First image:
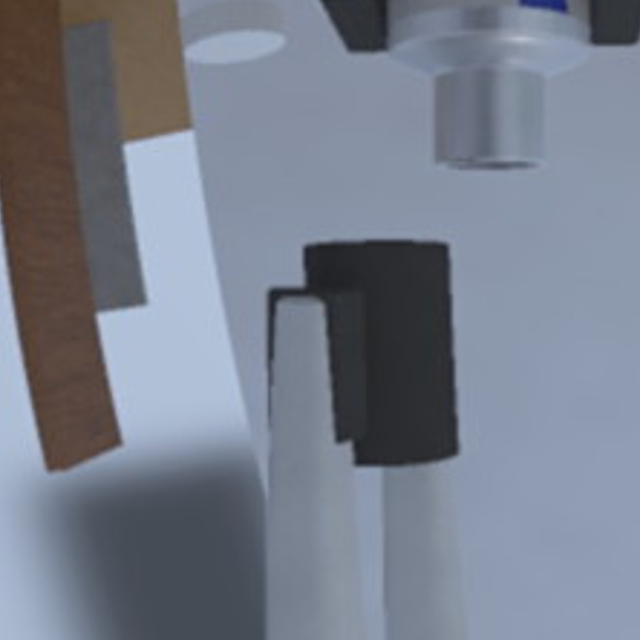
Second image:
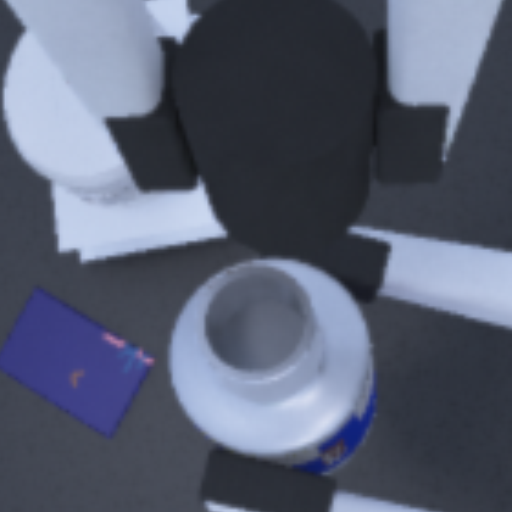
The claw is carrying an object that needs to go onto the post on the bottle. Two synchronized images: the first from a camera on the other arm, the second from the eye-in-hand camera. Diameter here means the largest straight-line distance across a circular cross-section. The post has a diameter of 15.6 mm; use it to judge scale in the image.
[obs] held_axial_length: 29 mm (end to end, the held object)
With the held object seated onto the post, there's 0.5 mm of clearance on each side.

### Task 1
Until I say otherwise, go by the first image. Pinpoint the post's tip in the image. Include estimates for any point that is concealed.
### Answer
(491, 165)
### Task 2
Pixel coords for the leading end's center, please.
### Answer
(376, 245)
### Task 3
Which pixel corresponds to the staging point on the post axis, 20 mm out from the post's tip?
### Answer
(494, 312)
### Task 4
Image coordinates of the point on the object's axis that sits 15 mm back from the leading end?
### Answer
(380, 355)
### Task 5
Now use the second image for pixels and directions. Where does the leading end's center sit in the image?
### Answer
(287, 178)
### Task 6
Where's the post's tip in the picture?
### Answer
(254, 322)
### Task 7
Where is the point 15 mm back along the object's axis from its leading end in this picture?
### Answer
(281, 128)
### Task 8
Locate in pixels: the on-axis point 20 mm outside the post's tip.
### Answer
(230, 271)
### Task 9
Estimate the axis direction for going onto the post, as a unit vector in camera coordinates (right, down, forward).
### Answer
[0.04, 0.33, 0.94]
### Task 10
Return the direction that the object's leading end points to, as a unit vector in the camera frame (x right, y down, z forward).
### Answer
[-0.02, 0.30, 0.95]
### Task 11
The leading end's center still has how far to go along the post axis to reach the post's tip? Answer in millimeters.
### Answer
10.7 mm
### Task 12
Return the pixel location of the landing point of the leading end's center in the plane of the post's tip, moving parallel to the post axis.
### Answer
(295, 211)
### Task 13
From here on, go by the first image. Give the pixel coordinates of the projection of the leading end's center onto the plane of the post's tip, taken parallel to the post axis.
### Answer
(375, 166)
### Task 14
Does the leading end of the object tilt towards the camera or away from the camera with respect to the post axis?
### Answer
Away
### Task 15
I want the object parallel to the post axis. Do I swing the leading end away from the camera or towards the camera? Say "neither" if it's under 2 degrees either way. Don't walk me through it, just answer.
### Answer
Towards
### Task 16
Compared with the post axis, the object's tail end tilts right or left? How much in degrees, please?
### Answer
1 degree right
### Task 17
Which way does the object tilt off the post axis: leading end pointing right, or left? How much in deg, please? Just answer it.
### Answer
1 degree left
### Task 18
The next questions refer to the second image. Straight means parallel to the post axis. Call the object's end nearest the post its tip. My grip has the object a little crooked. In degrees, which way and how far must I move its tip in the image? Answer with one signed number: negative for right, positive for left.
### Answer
-2°
